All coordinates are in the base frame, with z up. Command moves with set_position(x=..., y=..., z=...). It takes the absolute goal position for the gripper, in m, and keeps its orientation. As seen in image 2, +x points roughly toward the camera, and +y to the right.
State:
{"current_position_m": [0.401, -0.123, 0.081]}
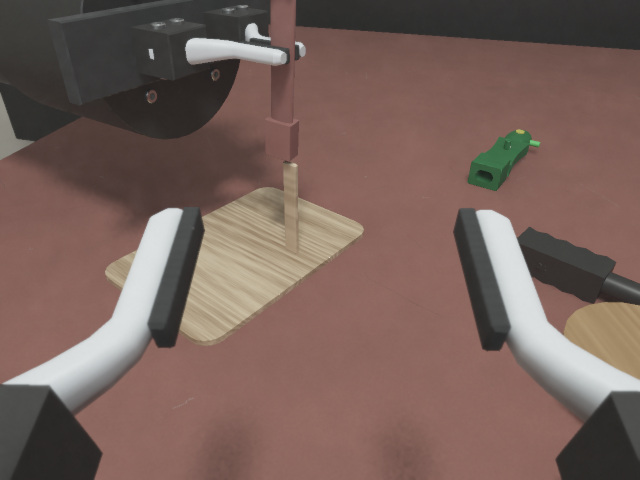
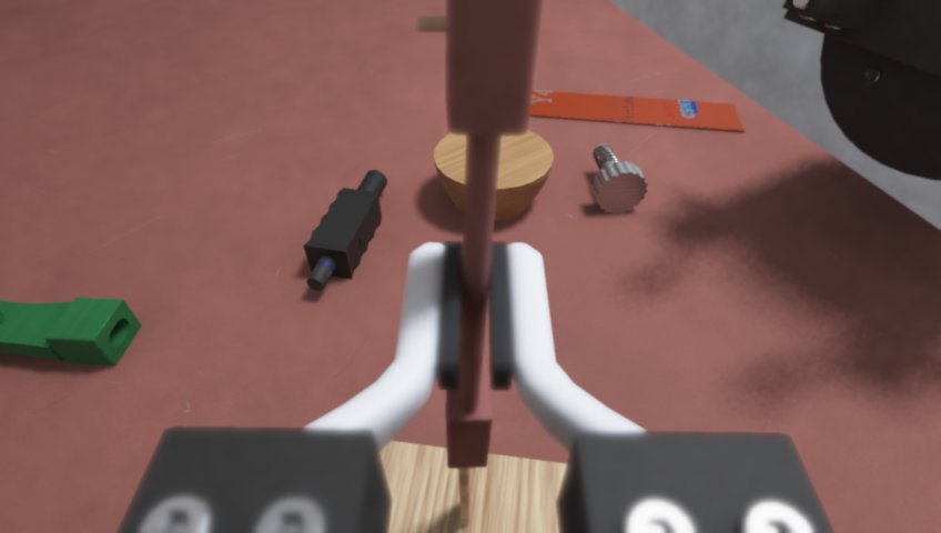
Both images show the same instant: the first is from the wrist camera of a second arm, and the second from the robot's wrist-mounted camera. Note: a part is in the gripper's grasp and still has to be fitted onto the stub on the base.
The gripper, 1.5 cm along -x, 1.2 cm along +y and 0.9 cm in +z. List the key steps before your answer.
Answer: Now at [0.401, -0.123, 0.081]
Move by [-0.015, 0.012, 0.009]
x: 0.401 - 0.015 = 0.386
y: -0.123 + 0.012 = -0.111
z: 0.081 + 0.009 = 0.090
Final answer: set_position(x=0.386, y=-0.111, z=0.090)
